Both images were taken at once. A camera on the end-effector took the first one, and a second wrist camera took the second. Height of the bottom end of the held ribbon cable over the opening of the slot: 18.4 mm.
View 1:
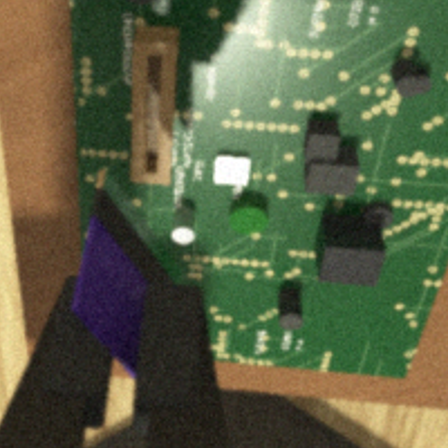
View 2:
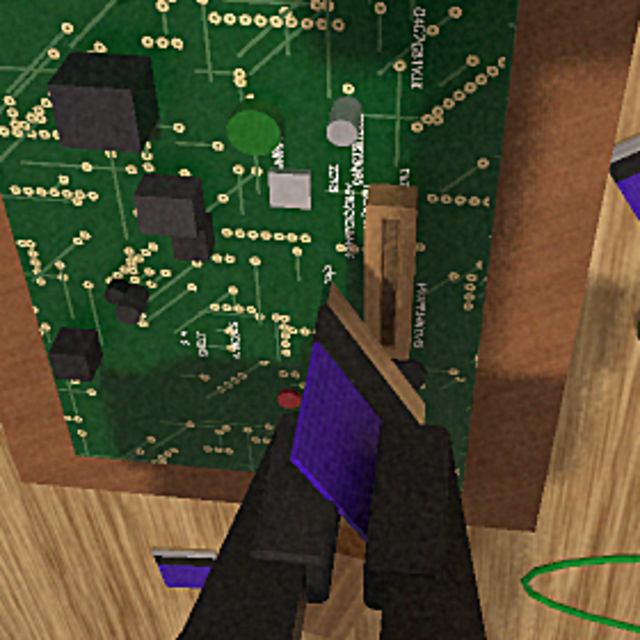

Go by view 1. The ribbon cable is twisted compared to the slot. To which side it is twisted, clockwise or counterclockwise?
Counterclockwise

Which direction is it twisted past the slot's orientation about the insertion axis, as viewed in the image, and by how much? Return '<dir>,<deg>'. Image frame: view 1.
counterclockwise,30

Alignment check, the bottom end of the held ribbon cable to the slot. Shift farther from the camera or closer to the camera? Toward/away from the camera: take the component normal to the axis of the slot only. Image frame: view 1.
closer

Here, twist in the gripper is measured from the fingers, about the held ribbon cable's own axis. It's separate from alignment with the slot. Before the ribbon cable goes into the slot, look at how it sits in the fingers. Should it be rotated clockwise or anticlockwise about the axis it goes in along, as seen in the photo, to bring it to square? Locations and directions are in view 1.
It should be rotated clockwise.

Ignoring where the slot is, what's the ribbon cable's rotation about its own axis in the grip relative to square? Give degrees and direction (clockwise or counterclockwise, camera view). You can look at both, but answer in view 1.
30° counterclockwise
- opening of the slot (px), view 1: (152, 117)
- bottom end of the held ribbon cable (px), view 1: (142, 222)
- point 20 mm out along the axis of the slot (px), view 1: (141, 198)
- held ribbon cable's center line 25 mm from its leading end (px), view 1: (124, 359)
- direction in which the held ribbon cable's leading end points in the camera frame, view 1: [0.10, -0.58, 0.81]
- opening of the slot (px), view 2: (388, 287)
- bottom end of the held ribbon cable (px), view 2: (377, 347)
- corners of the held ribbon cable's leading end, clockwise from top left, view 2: (323, 283), (332, 280), (425, 404), (417, 406)
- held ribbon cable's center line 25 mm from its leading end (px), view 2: (355, 519)
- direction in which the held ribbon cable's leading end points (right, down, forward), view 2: [0.10, -0.60, 0.80]
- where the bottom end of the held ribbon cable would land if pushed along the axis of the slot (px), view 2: (389, 252)
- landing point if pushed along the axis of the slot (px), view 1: (152, 148)
